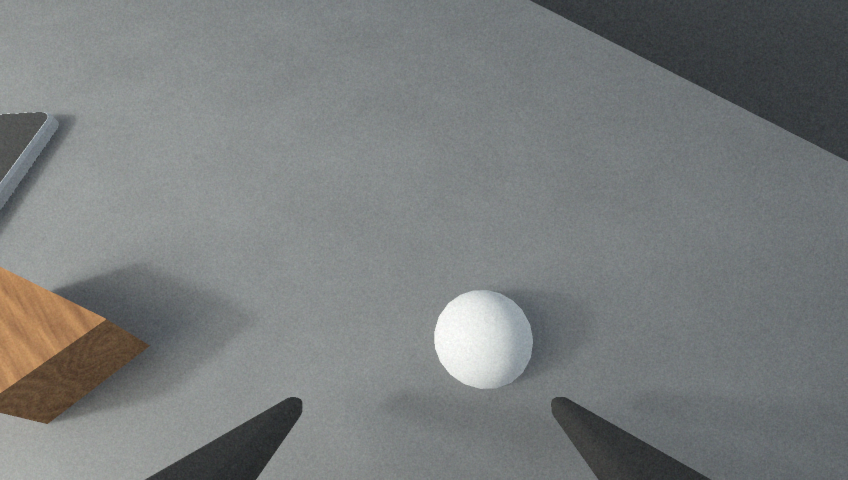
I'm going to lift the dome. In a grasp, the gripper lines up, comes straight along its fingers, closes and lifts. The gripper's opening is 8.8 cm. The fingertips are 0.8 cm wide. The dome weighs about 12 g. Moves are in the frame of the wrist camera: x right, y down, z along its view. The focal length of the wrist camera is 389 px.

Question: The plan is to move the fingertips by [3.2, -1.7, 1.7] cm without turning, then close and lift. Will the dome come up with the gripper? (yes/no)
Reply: no
